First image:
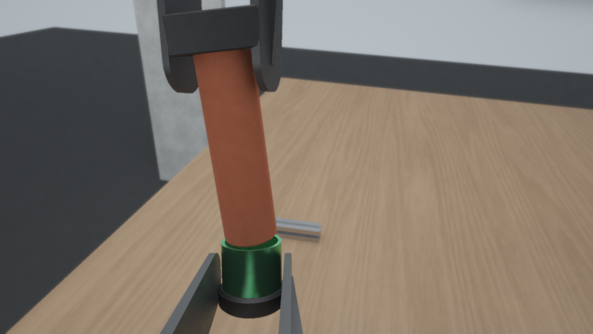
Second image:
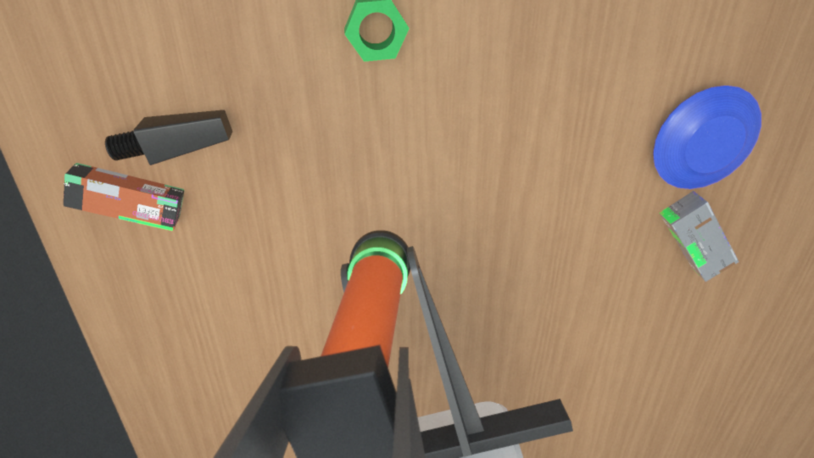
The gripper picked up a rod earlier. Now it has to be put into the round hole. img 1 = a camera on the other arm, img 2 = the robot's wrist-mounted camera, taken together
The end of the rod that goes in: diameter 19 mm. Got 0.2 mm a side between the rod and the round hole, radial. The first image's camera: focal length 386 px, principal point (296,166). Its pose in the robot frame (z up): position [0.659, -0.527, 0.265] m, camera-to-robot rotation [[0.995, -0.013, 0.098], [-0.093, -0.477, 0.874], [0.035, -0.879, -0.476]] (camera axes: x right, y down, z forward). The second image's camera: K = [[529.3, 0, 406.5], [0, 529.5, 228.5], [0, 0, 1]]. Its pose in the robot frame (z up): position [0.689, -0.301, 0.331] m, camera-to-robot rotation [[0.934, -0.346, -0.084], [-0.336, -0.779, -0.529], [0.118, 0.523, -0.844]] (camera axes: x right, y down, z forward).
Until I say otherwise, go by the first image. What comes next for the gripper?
Swing the rod's back end 7° to the right and 8° away from the viewer, pivoting on its tip. Then slide it straight in.

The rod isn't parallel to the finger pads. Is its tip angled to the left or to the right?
Right

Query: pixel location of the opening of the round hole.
(251,240)

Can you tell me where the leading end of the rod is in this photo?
(251,236)

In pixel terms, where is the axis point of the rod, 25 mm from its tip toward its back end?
(241,170)

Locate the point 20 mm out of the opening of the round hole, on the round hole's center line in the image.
(250,186)

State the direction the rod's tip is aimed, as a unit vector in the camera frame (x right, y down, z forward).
[0.11, 0.95, 0.28]

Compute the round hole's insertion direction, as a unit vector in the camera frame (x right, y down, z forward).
[0.00, 0.99, 0.14]

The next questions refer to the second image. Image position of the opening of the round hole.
(377,276)

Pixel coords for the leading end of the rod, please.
(377,277)

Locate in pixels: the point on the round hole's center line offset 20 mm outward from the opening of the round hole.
(373,294)

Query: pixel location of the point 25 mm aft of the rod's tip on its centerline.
(367,313)

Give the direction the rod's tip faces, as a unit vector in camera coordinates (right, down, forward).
[0.07, -0.38, 0.92]

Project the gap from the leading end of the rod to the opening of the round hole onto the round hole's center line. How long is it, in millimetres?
1.7 mm

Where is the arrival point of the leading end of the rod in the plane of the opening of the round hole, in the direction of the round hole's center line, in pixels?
(377,276)

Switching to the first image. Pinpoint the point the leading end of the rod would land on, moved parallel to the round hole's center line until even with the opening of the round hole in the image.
(251,240)
